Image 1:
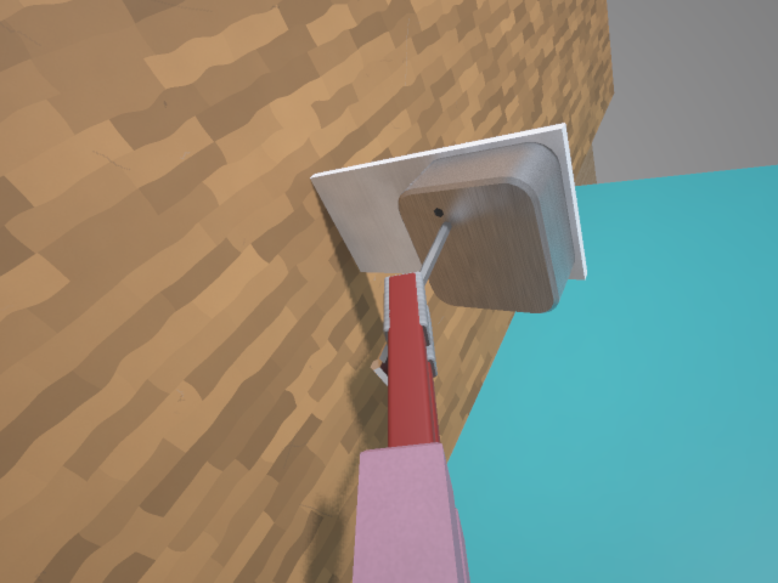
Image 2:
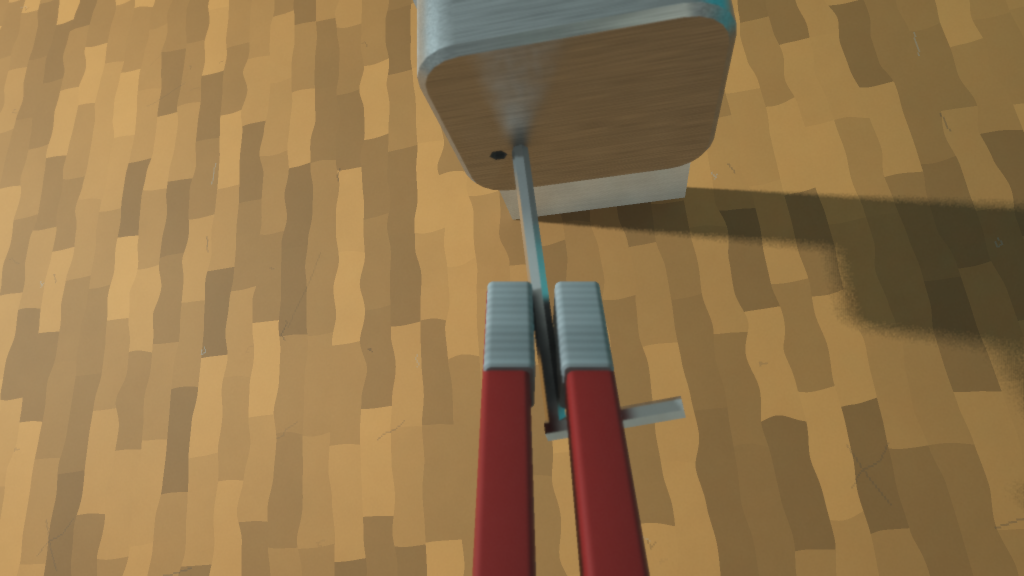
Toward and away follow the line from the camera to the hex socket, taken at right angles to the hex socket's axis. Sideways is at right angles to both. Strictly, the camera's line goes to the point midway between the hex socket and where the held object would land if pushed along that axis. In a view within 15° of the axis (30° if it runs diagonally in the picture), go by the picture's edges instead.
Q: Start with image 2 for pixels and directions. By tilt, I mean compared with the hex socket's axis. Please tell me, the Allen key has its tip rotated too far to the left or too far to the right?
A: Too far to the left.
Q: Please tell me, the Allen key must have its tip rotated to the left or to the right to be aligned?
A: To the right.
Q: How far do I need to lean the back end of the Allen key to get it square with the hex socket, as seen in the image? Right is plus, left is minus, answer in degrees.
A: -3°
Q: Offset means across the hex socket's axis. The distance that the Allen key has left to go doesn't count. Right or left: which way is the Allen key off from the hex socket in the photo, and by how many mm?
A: Right, 5.6 mm
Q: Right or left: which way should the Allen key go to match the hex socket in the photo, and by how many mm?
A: Left, 5.6 mm
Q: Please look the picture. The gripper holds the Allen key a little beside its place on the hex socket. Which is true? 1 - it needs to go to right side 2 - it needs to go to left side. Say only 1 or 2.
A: 2
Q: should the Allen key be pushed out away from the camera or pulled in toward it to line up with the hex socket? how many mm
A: pushed out away from the camera, 3.1 mm
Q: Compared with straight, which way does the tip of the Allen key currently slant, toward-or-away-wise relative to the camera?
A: Away from the camera
